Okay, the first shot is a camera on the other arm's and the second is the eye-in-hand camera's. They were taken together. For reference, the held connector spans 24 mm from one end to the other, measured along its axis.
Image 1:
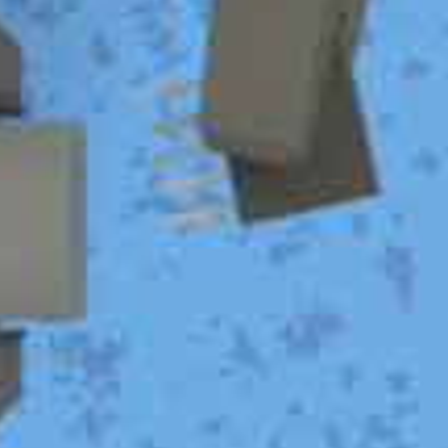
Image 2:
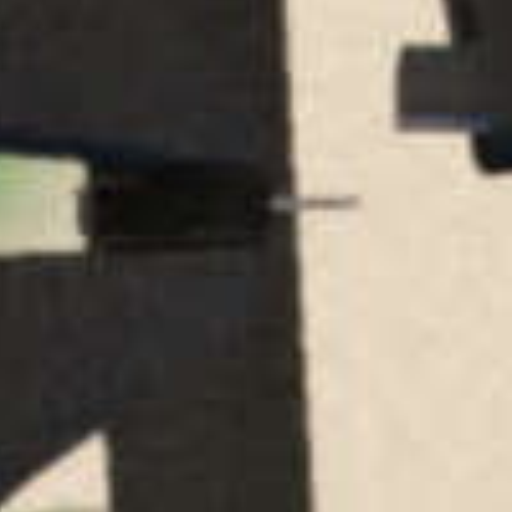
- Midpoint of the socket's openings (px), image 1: (78, 221)
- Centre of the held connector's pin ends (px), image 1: (155, 159)
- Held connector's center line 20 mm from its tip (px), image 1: (329, 115)
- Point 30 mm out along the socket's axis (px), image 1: (363, 221)
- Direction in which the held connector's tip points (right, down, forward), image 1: [-0.90, 0.22, 0.37]
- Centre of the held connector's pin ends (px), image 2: (342, 202)
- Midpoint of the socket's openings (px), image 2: (397, 90)
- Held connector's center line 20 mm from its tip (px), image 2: (122, 209)
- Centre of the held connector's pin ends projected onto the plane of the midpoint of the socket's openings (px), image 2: (400, 202)
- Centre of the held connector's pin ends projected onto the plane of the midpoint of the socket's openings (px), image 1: (110, 160)

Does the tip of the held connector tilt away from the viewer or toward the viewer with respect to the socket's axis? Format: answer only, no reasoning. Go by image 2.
Away

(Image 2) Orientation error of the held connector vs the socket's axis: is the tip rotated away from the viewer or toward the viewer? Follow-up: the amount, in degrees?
Away, 12.9 degrees

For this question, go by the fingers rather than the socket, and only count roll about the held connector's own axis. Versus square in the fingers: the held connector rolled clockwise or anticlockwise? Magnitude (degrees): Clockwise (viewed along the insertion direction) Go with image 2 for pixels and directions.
0.0 degrees

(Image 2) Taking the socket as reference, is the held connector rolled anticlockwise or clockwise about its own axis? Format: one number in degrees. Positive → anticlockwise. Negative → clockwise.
-2.4

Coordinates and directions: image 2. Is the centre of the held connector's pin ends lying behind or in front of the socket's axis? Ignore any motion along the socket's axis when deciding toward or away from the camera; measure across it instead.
In front

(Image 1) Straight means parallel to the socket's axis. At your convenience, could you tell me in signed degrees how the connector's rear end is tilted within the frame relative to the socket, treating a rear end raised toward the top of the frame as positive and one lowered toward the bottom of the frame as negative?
+12.7°

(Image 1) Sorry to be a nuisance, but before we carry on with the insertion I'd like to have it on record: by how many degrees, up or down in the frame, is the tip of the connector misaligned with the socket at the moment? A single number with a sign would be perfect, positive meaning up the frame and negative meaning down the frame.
-12.7°
